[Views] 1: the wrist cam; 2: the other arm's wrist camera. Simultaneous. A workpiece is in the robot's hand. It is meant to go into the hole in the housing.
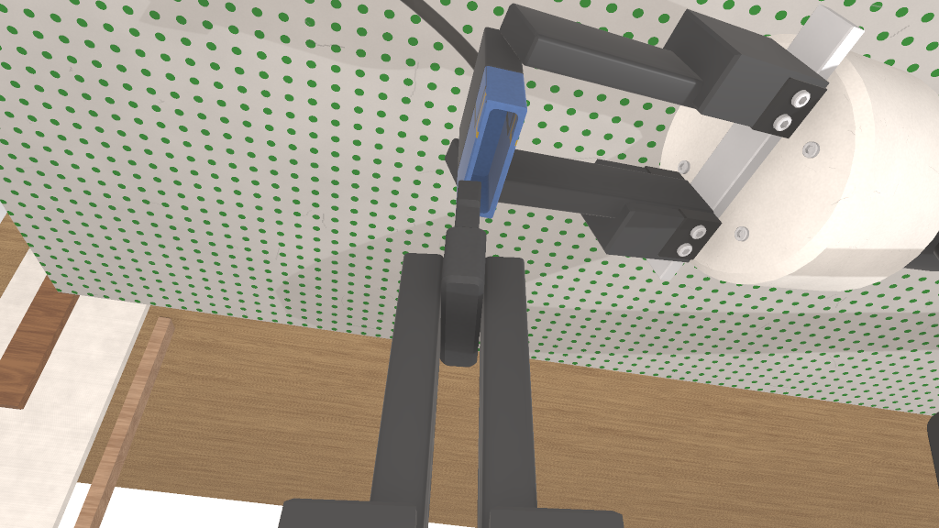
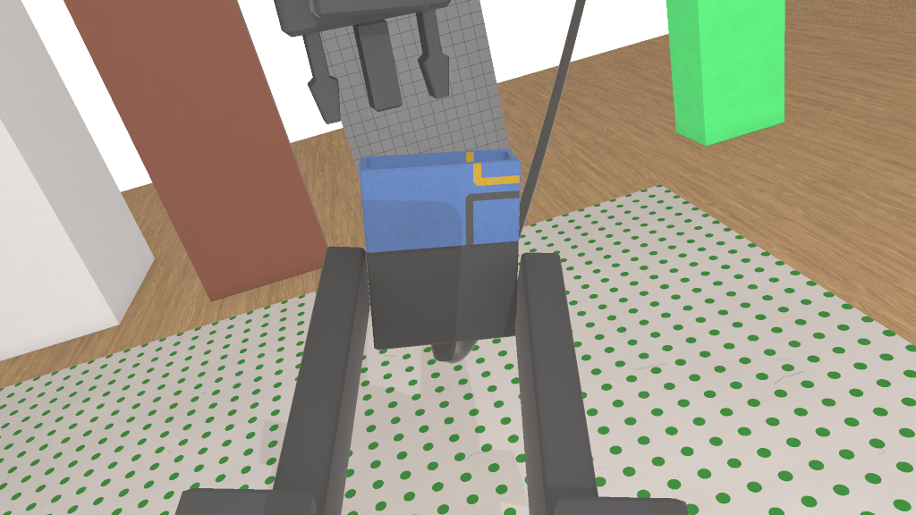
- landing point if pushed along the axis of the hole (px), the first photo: (468, 194)
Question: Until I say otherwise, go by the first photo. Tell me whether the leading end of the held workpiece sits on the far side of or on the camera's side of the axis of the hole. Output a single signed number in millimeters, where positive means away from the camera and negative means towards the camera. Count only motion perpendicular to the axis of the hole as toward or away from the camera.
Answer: 8.6
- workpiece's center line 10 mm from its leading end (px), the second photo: (375, 54)
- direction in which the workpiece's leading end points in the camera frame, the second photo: [0.15, 0.88, 0.45]
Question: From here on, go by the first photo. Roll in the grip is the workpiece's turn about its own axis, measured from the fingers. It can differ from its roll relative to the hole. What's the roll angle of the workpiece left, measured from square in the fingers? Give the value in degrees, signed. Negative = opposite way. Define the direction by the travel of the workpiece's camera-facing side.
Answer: 0
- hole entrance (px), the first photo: (489, 164)
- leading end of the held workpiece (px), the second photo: (386, 107)
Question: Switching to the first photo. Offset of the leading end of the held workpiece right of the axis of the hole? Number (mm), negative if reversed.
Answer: -5.0
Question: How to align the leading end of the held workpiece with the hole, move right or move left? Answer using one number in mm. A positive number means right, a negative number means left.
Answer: 5.0
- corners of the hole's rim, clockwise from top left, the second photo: (365, 158), (505, 150), (512, 159), (366, 168)
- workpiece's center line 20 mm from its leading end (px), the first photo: (463, 287)
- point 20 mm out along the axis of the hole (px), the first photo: (490, 216)
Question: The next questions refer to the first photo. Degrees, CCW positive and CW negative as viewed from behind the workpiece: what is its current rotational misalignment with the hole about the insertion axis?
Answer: 10°
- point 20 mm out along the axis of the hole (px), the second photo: (435, 54)
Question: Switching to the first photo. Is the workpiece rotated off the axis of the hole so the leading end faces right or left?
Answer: right
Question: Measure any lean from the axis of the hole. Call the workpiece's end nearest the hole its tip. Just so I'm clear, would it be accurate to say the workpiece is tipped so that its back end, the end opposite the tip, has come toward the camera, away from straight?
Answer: No
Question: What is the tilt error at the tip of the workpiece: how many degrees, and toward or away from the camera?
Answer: 8° toward the camera
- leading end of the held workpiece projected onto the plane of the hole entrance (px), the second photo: (389, 157)
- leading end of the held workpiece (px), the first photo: (467, 219)
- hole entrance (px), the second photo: (438, 158)
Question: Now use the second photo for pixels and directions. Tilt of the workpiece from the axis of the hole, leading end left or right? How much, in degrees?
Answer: 8 deg right
